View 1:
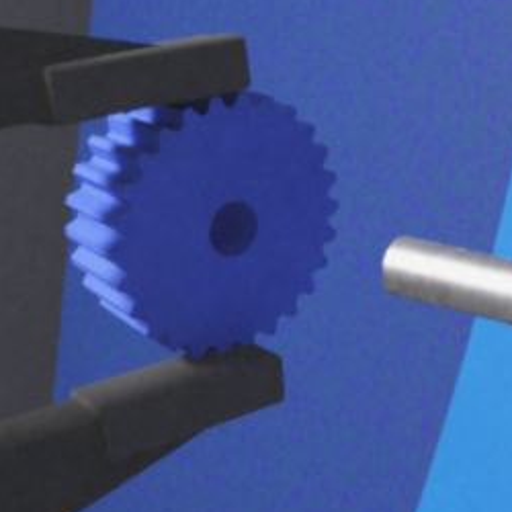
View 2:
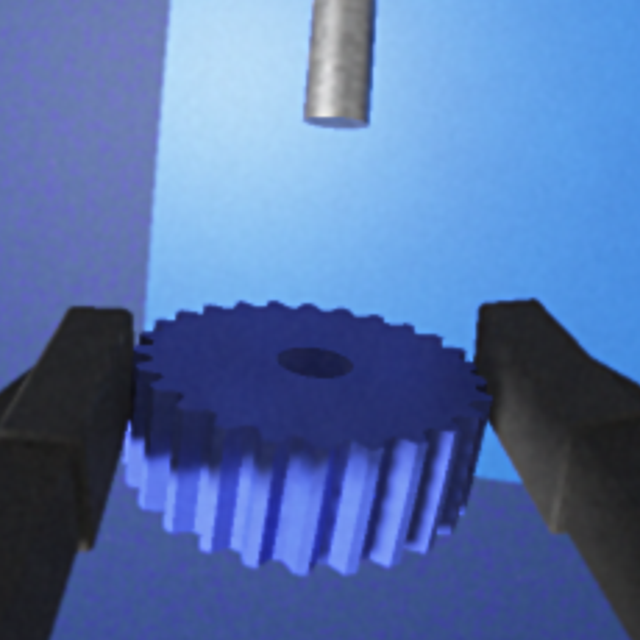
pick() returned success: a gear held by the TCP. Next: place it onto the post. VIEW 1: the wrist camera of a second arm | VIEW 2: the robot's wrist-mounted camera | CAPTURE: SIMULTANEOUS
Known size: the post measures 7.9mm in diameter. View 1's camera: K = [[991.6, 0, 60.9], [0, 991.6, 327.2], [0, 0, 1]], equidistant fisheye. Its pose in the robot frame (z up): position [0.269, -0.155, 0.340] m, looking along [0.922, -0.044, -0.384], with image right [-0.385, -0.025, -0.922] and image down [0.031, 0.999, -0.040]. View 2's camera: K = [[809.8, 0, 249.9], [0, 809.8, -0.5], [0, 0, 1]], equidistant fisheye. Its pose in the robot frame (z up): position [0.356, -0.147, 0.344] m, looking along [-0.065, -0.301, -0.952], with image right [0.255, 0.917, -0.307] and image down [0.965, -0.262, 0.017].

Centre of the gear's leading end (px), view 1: [234, 229]
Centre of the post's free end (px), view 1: [398, 265]
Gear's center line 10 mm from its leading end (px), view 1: [197, 213]
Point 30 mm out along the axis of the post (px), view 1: [222, 227]
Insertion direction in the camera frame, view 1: [0.66, 0.23, -0.71]
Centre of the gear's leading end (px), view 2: [314, 362]
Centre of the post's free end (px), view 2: [336, 123]
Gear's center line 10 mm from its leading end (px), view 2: [303, 436]
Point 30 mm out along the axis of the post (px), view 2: [313, 379]
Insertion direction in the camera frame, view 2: [0.10, -0.94, 0.32]
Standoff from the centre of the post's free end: 27.9 mm
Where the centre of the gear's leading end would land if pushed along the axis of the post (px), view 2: [336, 123]
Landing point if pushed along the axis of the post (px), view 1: [398, 265]
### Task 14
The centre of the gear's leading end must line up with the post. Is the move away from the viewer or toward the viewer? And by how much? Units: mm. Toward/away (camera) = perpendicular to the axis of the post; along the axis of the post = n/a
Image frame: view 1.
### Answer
0.0 mm
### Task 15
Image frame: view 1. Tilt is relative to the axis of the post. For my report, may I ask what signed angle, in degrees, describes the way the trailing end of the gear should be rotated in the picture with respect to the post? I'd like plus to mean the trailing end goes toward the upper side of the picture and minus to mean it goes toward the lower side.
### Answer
-7°
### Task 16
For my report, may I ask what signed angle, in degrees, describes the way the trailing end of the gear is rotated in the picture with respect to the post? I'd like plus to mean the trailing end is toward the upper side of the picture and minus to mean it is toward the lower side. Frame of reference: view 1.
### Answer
+7°
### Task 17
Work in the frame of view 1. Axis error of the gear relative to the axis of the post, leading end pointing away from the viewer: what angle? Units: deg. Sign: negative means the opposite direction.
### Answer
-15
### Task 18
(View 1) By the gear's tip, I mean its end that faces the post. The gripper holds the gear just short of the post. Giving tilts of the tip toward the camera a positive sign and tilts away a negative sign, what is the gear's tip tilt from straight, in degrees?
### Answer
+15°
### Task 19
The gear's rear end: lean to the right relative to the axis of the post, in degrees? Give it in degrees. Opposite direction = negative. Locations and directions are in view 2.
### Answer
-3
